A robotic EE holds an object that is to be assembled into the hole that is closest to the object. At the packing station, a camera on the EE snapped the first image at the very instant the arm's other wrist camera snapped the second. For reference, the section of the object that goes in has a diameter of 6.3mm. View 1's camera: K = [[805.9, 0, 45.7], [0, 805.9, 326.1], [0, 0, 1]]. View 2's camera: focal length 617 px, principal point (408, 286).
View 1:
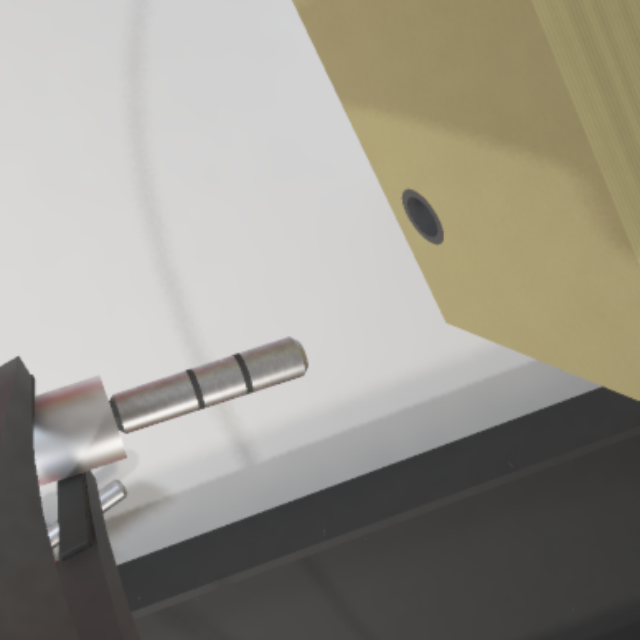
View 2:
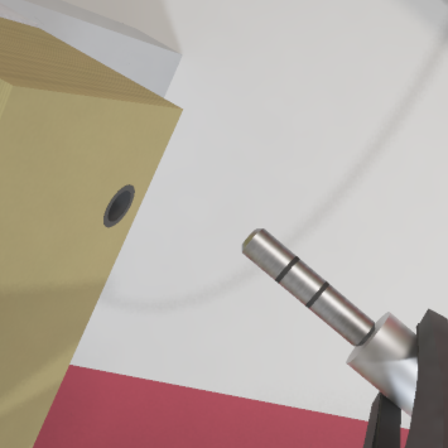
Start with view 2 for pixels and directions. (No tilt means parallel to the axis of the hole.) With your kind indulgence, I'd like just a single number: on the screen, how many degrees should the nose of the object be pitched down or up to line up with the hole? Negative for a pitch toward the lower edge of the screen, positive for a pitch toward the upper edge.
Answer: -11°
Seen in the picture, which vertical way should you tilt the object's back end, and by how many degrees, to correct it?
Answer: Up, 11°
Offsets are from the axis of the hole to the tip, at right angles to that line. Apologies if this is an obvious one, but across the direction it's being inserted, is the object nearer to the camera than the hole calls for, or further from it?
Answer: nearer
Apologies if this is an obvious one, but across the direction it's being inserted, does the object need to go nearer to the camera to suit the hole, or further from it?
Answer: further
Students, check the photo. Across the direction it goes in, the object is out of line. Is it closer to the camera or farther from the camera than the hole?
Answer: Closer
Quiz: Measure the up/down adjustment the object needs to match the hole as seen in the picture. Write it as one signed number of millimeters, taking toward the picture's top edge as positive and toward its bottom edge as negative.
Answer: -6.9 mm
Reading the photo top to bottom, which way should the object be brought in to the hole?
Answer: Toward the bottom
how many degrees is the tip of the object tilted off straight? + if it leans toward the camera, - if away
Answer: +5°
